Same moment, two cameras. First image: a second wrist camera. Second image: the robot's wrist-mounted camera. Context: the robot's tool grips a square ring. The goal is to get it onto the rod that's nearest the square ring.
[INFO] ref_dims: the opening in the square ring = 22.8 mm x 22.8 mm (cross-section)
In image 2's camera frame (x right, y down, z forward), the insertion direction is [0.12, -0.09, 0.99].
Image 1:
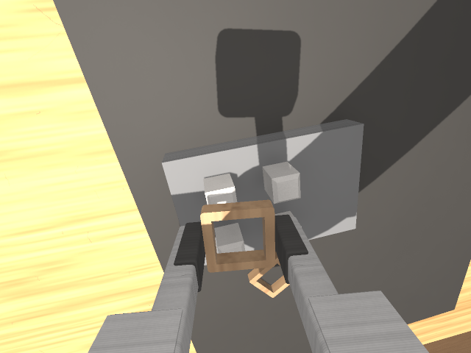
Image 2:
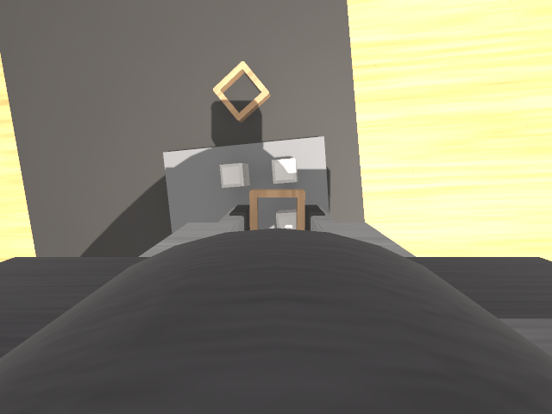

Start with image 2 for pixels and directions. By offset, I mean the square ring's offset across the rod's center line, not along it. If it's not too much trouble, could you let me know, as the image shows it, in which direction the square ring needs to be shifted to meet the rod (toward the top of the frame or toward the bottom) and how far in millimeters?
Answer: Toward the bottom of the frame, 8 mm

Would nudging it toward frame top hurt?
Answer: Yes

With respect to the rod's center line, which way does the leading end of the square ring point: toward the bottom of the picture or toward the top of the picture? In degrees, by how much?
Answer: Up, 3.2°

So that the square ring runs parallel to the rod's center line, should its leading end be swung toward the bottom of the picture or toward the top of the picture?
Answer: Down

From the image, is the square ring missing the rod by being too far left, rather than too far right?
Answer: Yes

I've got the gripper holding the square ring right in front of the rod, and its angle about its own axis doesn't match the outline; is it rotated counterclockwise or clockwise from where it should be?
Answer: It's rotated 4.8° clockwise from where it should be.
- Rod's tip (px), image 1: (222,204)
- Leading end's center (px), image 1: (238,231)
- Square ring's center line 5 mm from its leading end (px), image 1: (239,238)
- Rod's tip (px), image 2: (288,225)
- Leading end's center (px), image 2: (277,214)
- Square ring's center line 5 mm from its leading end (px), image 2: (277,216)
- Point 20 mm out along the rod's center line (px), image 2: (285,231)
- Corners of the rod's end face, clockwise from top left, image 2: (278,216), (296,215), (297,233), (280,234)
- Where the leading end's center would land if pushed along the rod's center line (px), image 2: (279,212)
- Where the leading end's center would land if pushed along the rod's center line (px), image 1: (234,216)
